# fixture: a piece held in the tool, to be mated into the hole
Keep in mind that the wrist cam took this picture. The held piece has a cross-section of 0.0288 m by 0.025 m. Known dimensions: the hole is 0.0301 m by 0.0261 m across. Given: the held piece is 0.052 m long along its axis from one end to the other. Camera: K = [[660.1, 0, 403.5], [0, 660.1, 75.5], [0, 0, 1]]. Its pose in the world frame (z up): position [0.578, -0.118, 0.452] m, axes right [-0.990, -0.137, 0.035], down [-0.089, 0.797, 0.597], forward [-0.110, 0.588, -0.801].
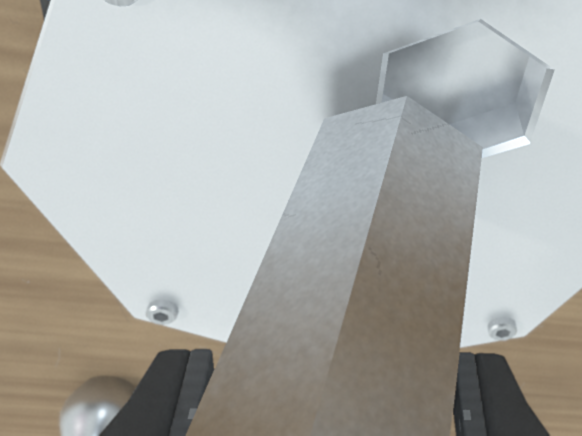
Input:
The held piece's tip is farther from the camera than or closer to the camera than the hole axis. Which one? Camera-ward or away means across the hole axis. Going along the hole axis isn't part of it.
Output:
Farther
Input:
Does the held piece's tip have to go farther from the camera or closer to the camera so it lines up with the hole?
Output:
Closer
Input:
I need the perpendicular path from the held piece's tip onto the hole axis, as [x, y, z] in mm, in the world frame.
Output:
[-9.8, -7.2, 0.0]
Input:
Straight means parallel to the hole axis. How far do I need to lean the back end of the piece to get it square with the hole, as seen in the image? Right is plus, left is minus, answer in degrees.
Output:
12°
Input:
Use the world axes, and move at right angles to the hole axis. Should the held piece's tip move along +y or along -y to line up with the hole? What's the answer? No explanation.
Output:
-y
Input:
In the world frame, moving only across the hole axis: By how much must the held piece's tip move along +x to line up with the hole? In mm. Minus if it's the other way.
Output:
-9.8
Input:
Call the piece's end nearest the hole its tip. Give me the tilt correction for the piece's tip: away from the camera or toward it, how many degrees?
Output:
Toward the camera, 3°
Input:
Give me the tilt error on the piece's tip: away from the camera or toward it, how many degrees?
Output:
Away from the camera, 3°
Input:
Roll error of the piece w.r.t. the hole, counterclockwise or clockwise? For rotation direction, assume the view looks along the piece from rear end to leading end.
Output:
Counterclockwise
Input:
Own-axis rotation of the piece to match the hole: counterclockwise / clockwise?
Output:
Clockwise
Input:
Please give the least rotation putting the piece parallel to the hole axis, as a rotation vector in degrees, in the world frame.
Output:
[0, -12, 0]
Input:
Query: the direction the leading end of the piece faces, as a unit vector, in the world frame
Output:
[-0.21, 0.00, -0.98]
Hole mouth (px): (460,100)
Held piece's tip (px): (398,166)
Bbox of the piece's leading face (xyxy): [322, 98, 481, 225]
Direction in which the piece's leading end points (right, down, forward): [0.17, -0.56, 0.81]
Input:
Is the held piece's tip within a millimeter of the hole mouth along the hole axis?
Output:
No
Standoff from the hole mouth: 9.3 mm
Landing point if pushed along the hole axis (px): (397,128)
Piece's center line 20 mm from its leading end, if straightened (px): (402,270)
